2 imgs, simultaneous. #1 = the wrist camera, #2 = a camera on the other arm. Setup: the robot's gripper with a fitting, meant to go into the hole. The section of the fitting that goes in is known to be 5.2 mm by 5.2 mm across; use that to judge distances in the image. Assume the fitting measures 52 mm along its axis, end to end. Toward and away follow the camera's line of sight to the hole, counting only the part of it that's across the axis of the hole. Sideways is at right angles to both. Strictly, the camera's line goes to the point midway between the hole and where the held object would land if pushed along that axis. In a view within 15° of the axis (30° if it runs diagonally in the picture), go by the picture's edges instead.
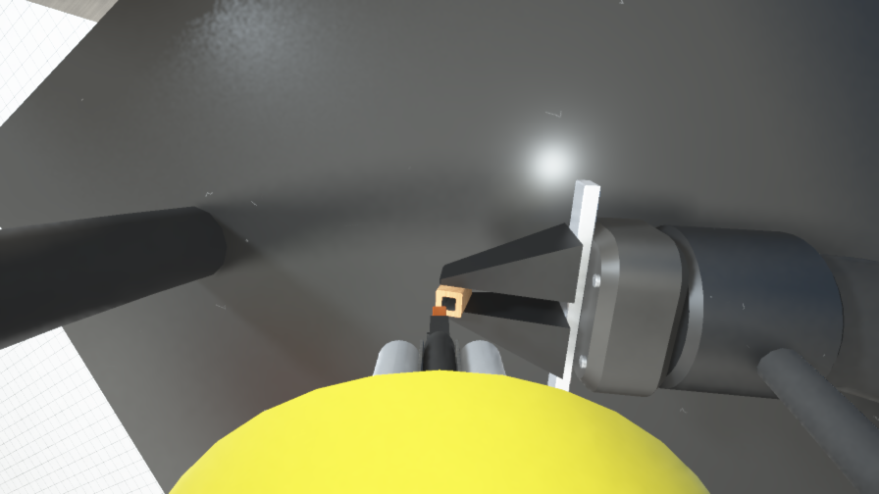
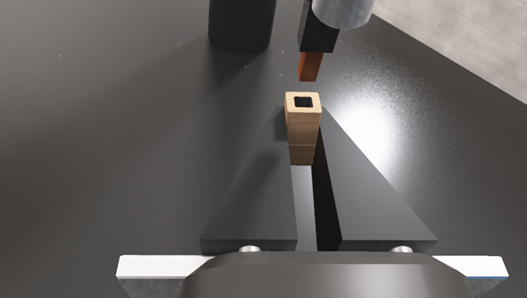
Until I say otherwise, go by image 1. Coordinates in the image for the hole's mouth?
(448, 303)
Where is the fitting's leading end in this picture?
(439, 312)
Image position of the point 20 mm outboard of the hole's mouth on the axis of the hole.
(435, 326)
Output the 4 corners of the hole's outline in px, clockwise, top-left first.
(441, 296), (456, 298), (455, 311), (441, 309)
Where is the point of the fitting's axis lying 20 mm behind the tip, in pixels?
(439, 337)
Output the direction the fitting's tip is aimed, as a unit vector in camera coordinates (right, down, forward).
[0.00, -0.26, 0.96]
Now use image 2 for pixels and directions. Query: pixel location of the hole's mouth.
(303, 101)
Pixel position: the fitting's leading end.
(306, 75)
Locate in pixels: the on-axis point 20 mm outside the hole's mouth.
(311, 45)
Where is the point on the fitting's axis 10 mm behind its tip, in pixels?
(312, 51)
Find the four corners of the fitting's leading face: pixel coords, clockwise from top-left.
(297, 69), (313, 69), (315, 82), (298, 81)
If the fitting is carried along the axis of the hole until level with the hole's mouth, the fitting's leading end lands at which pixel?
(303, 99)
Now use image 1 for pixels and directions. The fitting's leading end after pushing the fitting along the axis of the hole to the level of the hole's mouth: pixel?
(445, 303)
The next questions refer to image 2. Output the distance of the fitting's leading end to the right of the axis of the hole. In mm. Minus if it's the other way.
0
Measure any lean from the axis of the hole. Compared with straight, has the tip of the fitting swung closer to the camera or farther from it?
farther
